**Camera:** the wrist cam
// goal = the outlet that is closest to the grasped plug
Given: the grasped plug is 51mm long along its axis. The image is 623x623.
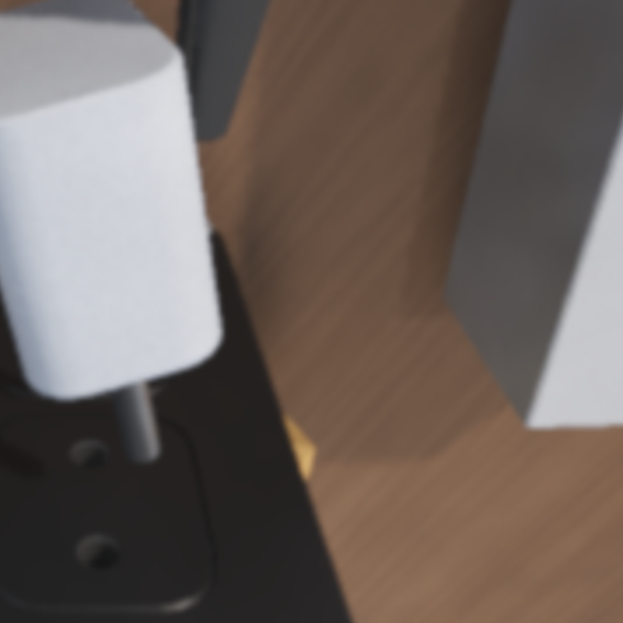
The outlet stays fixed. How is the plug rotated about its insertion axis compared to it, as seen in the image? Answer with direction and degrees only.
counterclockwise 9 degrees
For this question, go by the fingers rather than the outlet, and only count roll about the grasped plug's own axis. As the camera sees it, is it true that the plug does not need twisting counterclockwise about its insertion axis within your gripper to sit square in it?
Yes
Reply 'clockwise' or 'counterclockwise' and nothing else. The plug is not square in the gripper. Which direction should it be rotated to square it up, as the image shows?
clockwise
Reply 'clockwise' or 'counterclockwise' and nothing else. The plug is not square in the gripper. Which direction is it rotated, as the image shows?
counterclockwise
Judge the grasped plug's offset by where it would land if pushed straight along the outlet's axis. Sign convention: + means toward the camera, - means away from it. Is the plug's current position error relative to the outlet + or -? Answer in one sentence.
The error is -.
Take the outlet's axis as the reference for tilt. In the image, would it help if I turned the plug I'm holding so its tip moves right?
No
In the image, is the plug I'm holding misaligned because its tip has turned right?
Yes
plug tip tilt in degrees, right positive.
13
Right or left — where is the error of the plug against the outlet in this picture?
Right
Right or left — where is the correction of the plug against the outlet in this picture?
Left
